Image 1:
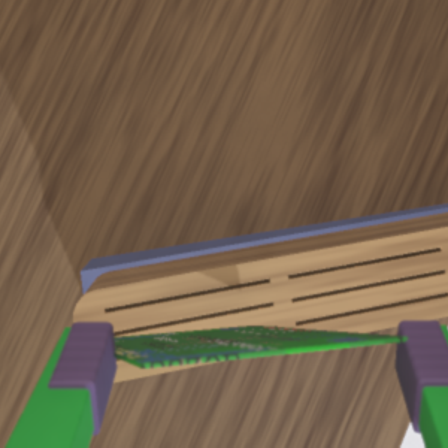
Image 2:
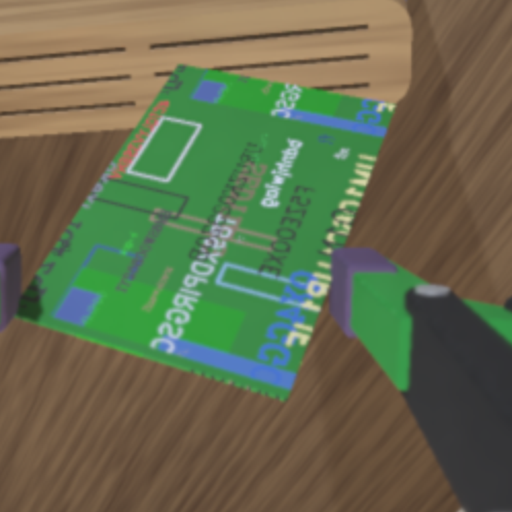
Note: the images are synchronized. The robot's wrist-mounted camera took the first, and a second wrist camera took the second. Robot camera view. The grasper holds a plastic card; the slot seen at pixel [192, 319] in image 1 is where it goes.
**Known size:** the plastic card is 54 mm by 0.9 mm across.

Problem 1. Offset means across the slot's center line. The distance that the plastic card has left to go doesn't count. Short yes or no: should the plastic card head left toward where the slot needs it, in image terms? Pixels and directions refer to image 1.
No

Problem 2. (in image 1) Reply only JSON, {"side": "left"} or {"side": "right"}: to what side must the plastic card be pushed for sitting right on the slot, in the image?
{"side": "right"}

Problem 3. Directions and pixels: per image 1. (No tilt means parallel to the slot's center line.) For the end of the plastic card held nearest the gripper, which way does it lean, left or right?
right

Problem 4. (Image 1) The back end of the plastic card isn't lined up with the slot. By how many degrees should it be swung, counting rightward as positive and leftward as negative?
-15°

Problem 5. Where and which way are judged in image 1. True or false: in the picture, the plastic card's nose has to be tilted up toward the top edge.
True

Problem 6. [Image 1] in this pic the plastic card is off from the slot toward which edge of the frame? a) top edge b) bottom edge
b

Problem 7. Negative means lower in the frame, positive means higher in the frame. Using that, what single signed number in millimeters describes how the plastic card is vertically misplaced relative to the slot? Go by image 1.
-1 mm

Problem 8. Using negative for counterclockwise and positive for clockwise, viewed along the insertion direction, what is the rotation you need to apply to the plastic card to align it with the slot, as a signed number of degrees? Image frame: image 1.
-8°
